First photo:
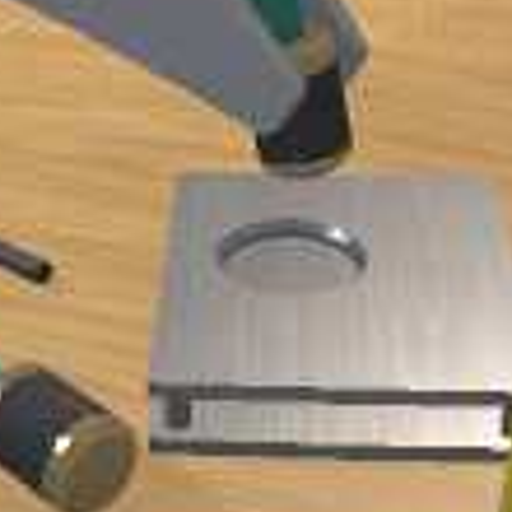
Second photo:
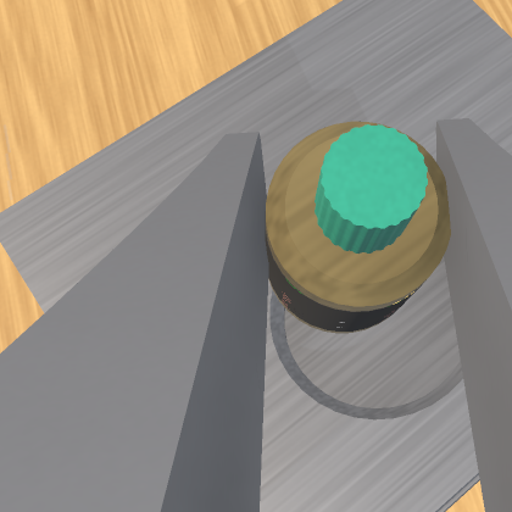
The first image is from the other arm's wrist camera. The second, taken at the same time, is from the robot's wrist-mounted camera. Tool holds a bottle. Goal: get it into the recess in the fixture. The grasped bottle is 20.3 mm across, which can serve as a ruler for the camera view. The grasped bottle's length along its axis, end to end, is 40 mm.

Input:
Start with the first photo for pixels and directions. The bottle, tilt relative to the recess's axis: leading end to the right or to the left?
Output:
right

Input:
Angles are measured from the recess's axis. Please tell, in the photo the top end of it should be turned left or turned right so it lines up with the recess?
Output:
right

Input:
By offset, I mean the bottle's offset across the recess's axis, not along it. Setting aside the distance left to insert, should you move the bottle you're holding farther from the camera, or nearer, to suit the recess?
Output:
Nearer

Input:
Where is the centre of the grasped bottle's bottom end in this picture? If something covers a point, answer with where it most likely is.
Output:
(308, 161)

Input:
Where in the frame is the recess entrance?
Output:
(291, 255)

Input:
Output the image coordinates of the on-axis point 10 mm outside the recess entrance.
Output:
(292, 214)

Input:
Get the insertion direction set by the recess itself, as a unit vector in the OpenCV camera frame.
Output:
[0.07, 0.86, 0.50]

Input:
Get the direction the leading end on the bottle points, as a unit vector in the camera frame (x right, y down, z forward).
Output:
[0.27, 0.85, 0.44]

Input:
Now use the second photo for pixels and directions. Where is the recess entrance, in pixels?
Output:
(378, 306)

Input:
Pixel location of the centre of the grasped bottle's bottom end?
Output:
(341, 257)

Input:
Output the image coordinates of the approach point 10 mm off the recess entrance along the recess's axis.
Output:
(378, 284)

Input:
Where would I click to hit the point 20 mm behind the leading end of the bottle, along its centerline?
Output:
(355, 223)

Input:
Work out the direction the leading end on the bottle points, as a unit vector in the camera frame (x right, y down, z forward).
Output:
[-0.15, 0.37, 0.92]

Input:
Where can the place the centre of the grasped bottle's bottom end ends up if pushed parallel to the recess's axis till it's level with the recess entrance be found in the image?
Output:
(346, 306)

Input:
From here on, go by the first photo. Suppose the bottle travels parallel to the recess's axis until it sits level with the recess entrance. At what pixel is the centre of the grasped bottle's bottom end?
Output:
(305, 247)
